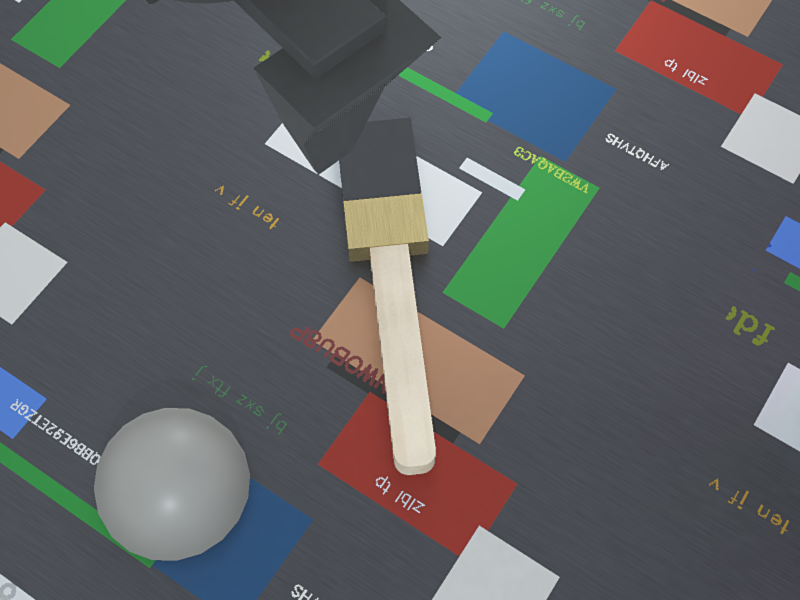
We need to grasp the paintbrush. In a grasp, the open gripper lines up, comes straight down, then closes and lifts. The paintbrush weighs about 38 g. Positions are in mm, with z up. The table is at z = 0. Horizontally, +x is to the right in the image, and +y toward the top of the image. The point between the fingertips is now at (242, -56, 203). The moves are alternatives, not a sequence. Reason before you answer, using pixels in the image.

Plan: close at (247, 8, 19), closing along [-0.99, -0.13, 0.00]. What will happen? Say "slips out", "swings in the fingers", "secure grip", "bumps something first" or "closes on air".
Open fingertips: (228, 214) and (396, 194)
Their height above the table: 19 mm
Way in: clear.
Between the pads: nothing. They close 6 mm short of it.
Answer: closes on air

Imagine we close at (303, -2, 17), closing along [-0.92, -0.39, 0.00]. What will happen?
Open fingertips: (353, 254) and (509, 196)
Their height above the table: 17 mm
Way in: clear.
Between the pads: nothing. They close 4 mm short of it.
Answer: The fingers miss it, and close on air.

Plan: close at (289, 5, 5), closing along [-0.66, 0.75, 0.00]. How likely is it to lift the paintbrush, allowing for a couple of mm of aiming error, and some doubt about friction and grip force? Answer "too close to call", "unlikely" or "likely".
Open fingertips: (348, 172) and (458, 281)
Their height above the table: 5 mm
Way in: a finger hits the paintbrush at (355, 158).
Answer: unlikely

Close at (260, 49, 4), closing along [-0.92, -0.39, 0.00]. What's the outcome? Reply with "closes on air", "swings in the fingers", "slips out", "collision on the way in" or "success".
Open fingertips: (268, 175) and (417, 123)
Their height above the table: 4 mm
Way in: clear.
The fingers overlap it by 8 mm from their tips.
Width at the pads: 39 mm
Once gripped, the pads press on it about 5° from head-on.
Weight: about 38 g
Center of mass: (389, 258), 70 mm horizontally from the middle of where it's gripped
The pads can hold that.
Answer: success

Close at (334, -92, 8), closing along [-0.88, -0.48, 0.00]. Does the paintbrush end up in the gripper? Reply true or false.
Open fingertips: (424, 454) and (580, 372)
Their height above the table: 8 mm
Way in: a finger hits the paintbrush at (430, 461).
Answer: false

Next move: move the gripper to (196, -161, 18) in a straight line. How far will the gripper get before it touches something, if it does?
Path of the gripper's tip: (245, 74) to (172, 564)
Height above the table: 203 mm to 18 mm
After 204 mm, a finger hits the dome at (127, 461).
Answer: About 204 mm

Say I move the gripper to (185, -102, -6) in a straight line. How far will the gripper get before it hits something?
Path of the gripper's tip: (245, 74) to (171, 445)
Height above the table: 203 mm to -6 mm
After 195 mm, a finger hits the dome at (222, 490).
Answer: About 195 mm

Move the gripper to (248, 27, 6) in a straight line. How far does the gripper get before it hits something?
Path of the gripper's tip: (245, 74) to (317, 185)
Height above the table: 203 mm to 6 mm
After 207 mm, a finger hits the paintbrush at (377, 231).
Answer: About 207 mm
